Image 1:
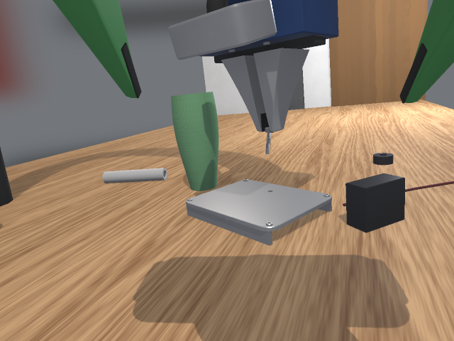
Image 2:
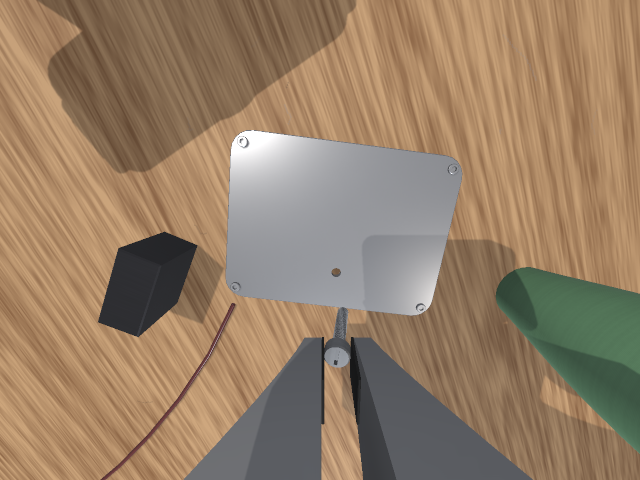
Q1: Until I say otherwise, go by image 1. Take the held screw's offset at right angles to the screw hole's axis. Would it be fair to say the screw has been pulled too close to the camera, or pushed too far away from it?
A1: pushed

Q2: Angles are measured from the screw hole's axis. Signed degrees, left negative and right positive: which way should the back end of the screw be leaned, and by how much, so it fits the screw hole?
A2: -9°

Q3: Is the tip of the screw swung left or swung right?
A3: It's swung left.

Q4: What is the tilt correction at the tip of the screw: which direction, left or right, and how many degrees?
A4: Right, 9°

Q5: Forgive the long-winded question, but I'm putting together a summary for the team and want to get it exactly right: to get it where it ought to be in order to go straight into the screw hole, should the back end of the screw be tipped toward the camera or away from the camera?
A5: Away
